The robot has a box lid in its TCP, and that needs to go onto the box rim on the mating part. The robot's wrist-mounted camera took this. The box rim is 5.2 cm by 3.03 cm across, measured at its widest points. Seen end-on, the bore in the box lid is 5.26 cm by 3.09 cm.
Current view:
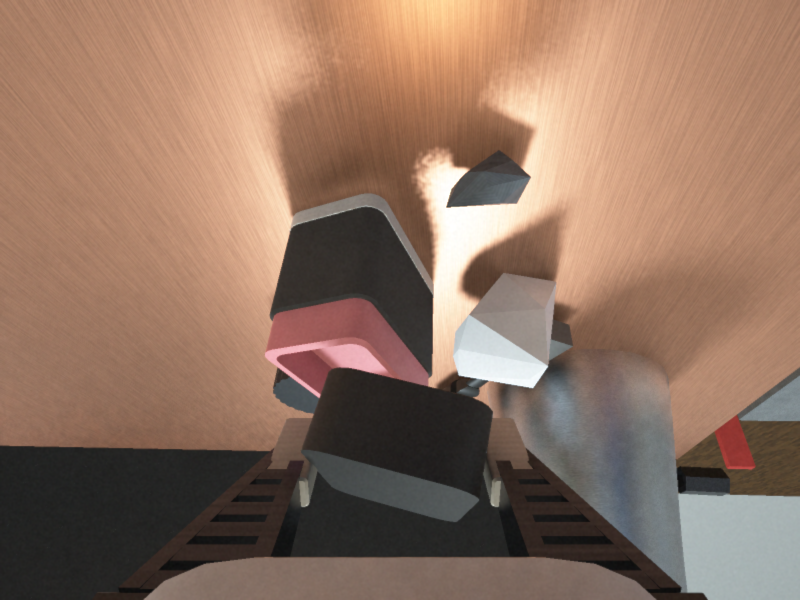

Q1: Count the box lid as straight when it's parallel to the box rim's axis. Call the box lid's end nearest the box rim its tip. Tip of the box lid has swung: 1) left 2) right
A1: 2
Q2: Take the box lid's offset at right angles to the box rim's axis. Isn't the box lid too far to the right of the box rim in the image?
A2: Yes
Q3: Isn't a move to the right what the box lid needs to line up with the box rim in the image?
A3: No
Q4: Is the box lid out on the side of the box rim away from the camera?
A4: No
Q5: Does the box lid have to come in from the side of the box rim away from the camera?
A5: No
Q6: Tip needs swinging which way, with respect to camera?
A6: Away from the camera.
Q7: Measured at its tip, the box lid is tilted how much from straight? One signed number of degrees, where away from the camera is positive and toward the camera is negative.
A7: -5.2°
